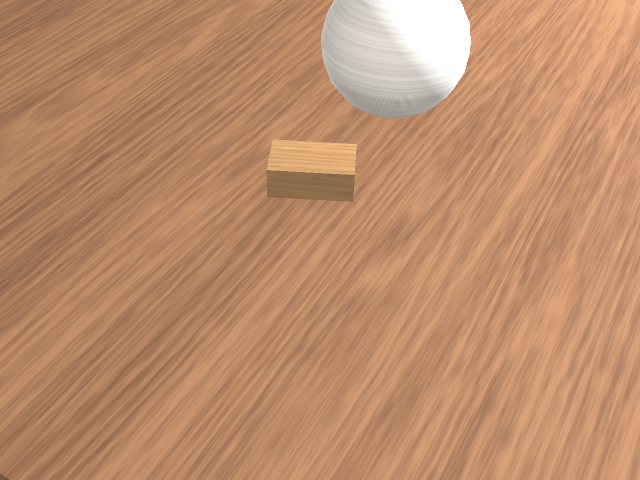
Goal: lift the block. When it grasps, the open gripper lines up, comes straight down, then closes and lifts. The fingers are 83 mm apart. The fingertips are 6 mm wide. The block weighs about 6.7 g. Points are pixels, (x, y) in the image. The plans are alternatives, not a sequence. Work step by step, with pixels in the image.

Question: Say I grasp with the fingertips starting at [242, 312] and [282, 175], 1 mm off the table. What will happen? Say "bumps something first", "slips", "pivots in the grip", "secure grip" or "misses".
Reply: Way in: a finger hits the block at [275, 142].
Answer: bumps something first

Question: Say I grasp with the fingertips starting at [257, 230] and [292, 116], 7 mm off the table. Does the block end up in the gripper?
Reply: Way in: clear.
The fingers overlap it by 7 mm from their tips.
Width at the pads: 22 mm
Once gripped, the pads press on it head-on.
Weight: about 6.7 g
Center of mass: [312, 170], 16 mm horizontally from the middle of where it's gripped
The pads can hold that.
Answer: Yes
